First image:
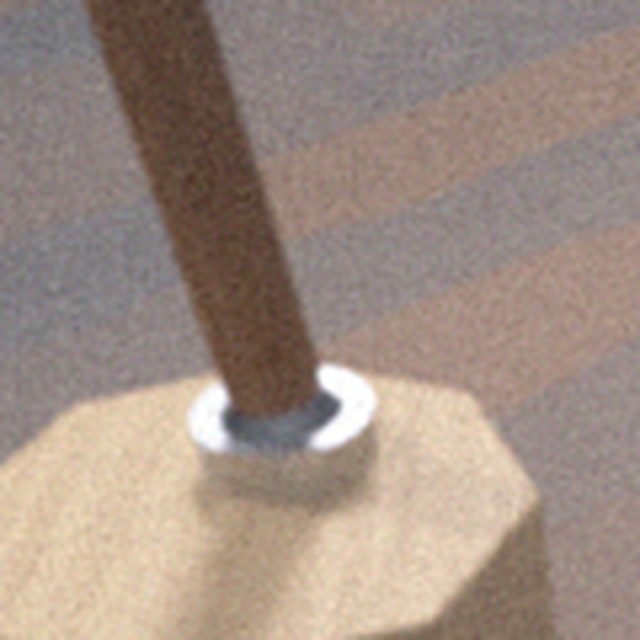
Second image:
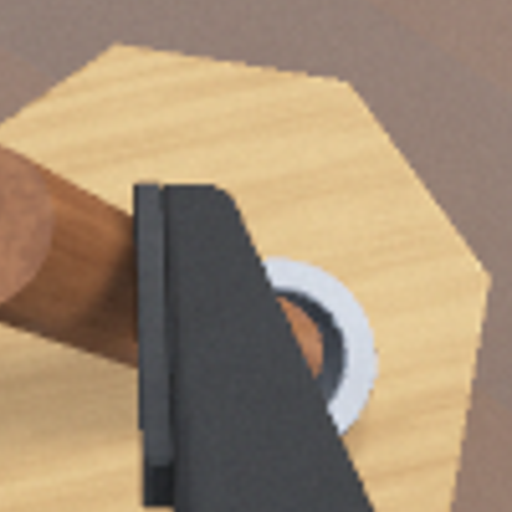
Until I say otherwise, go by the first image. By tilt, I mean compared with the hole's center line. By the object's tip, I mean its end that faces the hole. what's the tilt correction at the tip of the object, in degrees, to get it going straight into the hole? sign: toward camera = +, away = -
+9°
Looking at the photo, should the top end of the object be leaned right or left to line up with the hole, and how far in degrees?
Right, 6°
